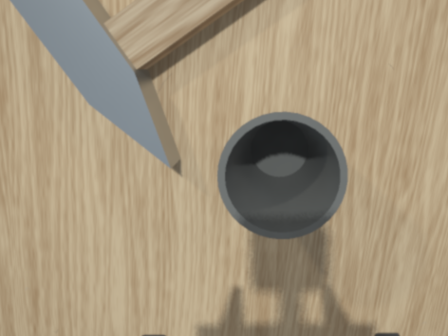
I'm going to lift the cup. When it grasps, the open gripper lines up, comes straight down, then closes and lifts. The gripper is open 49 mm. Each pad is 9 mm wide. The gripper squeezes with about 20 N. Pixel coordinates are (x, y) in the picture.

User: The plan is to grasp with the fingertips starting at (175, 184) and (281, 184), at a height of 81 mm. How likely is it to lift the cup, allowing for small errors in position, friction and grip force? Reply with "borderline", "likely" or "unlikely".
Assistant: borderline
